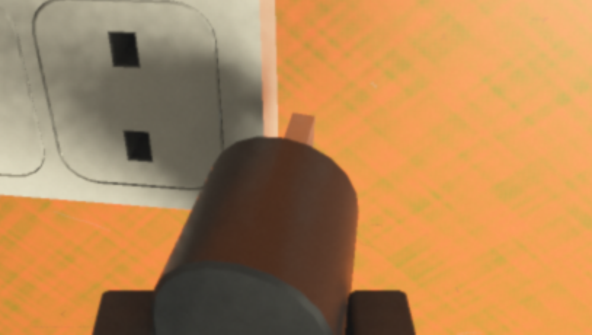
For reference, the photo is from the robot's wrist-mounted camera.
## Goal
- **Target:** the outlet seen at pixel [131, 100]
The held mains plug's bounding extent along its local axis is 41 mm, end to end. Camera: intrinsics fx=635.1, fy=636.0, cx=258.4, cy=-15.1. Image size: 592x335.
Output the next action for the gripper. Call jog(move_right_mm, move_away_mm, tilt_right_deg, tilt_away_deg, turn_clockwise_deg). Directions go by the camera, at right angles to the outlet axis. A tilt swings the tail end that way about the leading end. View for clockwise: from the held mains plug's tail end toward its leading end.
jog(-34.5, -2.6, 7, -2, -2)
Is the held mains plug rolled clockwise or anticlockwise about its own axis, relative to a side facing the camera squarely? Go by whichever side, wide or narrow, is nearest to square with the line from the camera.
Anticlockwise
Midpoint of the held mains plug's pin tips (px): (301, 174)
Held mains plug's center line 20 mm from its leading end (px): (277, 260)
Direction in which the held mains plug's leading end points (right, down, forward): [0.26, -0.42, 0.87]
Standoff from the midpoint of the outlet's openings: 2.8 mm
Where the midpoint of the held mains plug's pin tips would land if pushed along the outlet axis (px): (302, 164)
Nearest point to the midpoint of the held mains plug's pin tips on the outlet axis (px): (126, 108)
